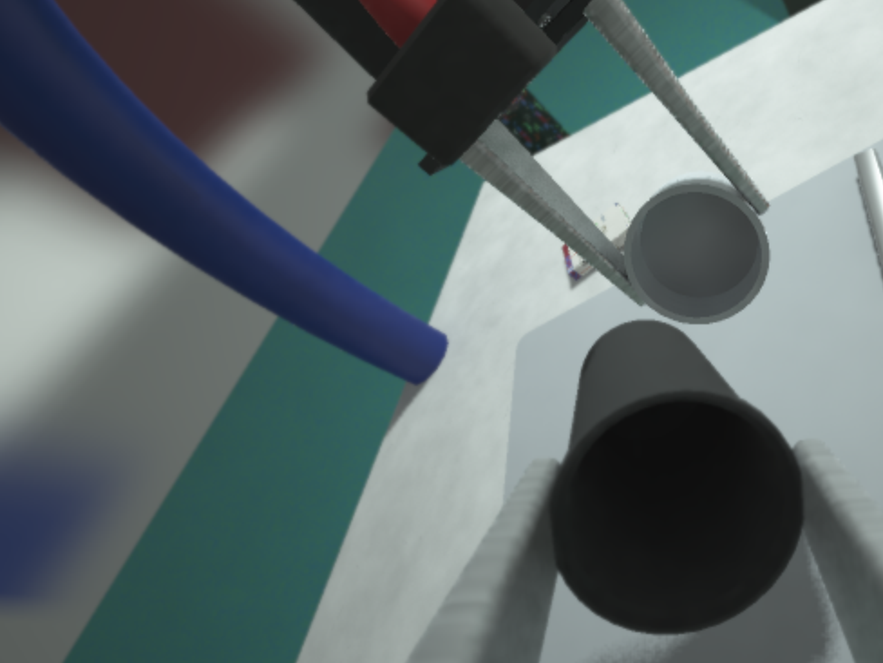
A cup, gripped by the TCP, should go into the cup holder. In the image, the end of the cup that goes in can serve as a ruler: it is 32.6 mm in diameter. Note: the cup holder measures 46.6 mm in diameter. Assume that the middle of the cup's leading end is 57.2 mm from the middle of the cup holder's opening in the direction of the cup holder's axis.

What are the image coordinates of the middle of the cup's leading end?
[643, 381]

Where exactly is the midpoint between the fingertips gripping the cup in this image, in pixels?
[678, 484]

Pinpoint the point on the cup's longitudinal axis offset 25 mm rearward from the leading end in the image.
[656, 429]

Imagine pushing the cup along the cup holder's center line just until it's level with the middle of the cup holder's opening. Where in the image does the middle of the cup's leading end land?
[668, 300]

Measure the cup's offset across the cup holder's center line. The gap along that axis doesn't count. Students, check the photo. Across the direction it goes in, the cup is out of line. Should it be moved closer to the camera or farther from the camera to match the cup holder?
Closer

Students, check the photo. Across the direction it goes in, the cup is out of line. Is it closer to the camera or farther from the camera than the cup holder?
Farther

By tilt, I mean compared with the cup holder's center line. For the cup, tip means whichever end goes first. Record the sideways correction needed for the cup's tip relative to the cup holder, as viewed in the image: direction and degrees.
Right, 13°

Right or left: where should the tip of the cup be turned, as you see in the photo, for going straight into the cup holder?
right

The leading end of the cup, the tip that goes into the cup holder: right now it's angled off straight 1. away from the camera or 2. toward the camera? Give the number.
1

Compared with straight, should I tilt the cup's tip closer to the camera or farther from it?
Closer to the camera.
